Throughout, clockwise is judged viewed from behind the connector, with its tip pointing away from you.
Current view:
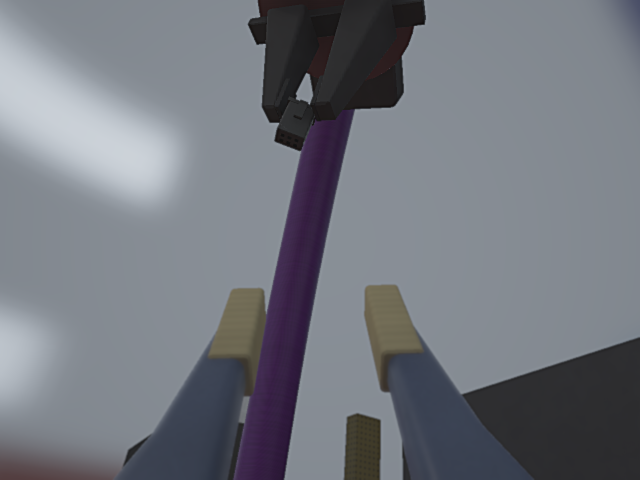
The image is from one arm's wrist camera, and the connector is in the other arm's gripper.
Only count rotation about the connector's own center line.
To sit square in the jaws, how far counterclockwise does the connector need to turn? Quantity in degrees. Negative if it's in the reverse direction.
-30
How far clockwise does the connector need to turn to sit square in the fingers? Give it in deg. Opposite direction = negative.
30
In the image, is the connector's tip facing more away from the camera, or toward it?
toward
